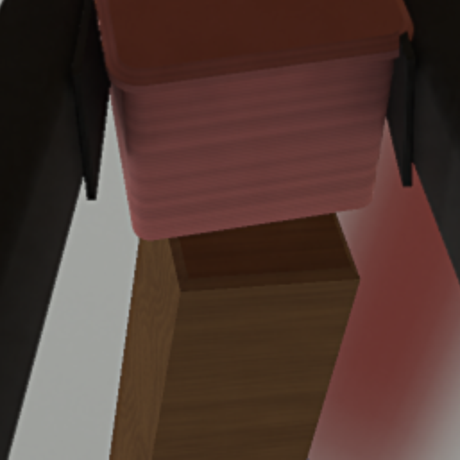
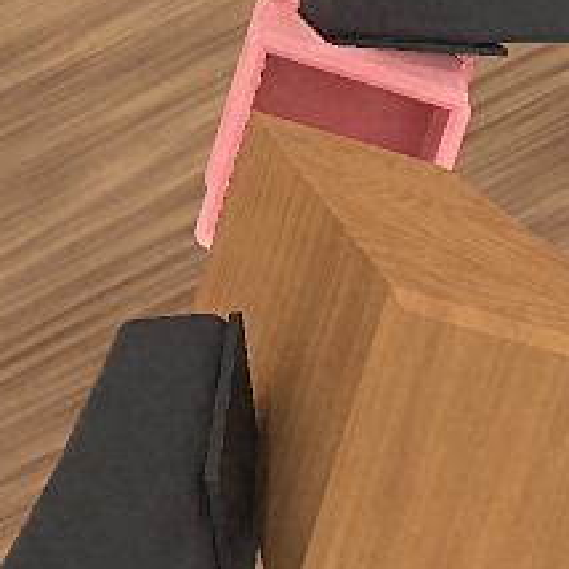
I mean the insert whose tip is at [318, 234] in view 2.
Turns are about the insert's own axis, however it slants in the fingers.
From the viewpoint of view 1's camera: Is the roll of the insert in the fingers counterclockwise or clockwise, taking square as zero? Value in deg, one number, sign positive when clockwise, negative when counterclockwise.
-22
